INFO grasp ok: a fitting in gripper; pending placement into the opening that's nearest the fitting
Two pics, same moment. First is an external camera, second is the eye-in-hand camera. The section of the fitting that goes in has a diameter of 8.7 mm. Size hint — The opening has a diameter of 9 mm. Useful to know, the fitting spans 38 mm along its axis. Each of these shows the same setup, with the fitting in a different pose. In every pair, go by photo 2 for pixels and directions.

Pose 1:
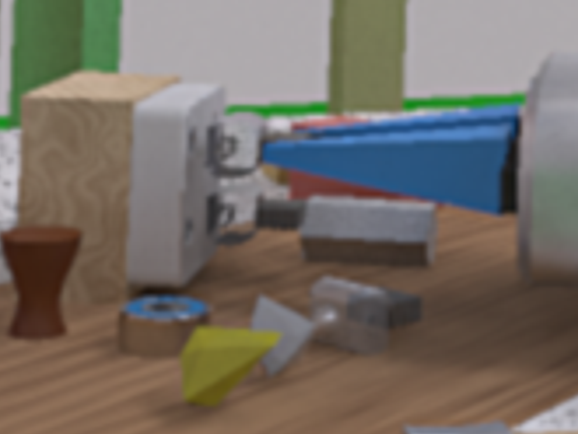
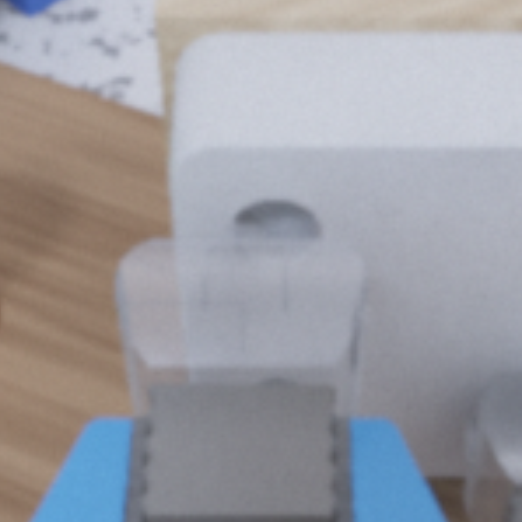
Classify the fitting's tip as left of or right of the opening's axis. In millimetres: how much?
3 mm left
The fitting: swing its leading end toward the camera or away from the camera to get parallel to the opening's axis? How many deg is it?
0°
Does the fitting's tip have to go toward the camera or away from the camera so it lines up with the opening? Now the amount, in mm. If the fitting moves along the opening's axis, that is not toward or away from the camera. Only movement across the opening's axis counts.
0 mm
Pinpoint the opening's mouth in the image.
(275, 233)
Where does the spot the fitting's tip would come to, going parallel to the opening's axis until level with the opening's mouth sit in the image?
(246, 234)
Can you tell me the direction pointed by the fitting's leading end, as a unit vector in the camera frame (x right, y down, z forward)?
[0.00, -0.84, 0.55]
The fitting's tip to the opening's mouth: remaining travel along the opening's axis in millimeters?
1 mm

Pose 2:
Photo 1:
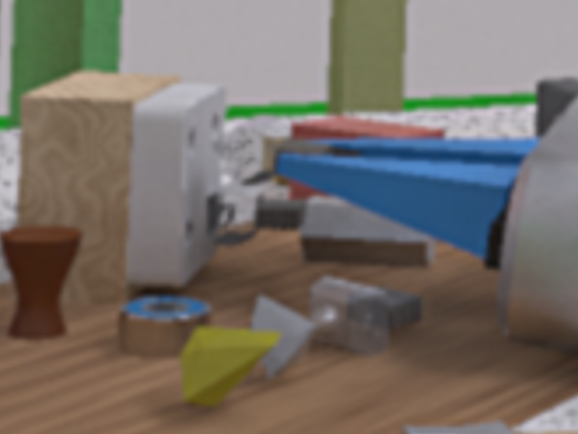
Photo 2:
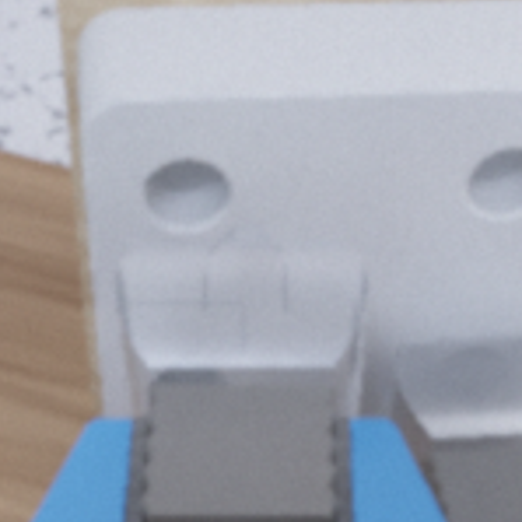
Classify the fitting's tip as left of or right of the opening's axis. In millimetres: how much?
6 mm right
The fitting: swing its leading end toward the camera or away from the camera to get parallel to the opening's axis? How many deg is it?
6° away
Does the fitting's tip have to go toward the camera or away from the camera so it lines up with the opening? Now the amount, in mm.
1 mm toward
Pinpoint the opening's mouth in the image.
(187, 196)
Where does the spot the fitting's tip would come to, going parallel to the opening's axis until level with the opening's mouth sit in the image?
(240, 201)
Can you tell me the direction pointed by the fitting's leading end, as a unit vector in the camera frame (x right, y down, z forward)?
[0.00, -0.84, 0.55]
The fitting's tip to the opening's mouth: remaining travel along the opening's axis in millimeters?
6 mm
